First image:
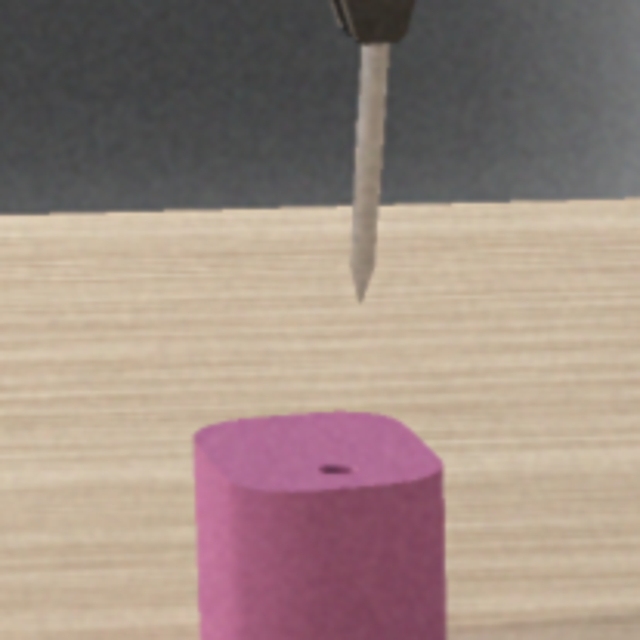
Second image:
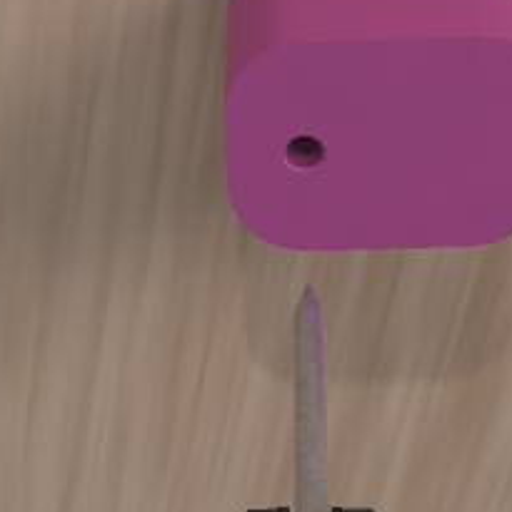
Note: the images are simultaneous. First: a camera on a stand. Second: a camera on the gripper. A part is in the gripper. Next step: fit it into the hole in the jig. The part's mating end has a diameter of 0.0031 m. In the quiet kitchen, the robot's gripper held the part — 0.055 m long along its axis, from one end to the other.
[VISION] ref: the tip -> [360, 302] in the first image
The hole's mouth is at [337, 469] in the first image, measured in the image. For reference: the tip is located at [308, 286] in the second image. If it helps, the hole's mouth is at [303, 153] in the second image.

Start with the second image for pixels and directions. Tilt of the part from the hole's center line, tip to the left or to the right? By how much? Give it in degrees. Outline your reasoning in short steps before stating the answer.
Tip at [308, 286]
20 mm back along its center line: [310, 428]
If it were straight, that would be at [313, 415]
The difference has a component of 3.8 px to the left
At about 11.08 px/mm, that's 3.8 / 11.08 = 0.3 mm
Its back end leans asin(0.3 / 20) = 1° that way, so its tip points to the right
=> 1° right
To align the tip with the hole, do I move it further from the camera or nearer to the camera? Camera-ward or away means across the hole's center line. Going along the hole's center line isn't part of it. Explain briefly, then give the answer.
The second image: tip at [308, 286], hole at [303, 153]
The first image: tip at [360, 302], hole at [337, 469]
Let g be the gap along the axis, d the offset away from the second image's camera, and s the offset to the right in the second image
s ≈ -0.1 mm
In the second image it looks 13.3 mm out along the axis: 0.51 g + 0.86 d = 13.3
In the first image it looks 19.9 mm out along the axis: 0.96 g + 0.06 d + 0.26 s = 19.9
Solving: g = 20.6 mm, d = 3.3 mm
=> Nearer
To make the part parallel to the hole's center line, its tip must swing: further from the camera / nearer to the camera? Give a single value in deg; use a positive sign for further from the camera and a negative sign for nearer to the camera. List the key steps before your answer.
If it were straight, the part would be seen about 36° from end-on
It's seen about 40° from end-on
Its back end leans 40 - 36 = 4° further from the camera, so its tip points nearer to the camera
=> 4
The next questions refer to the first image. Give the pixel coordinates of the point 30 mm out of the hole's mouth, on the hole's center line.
[331, 227]
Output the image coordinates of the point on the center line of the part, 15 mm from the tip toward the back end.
[367, 180]
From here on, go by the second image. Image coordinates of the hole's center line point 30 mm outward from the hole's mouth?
[310, 316]
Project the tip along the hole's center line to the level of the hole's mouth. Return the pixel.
[304, 179]
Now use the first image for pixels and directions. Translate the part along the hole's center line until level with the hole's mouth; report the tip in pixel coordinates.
[364, 466]
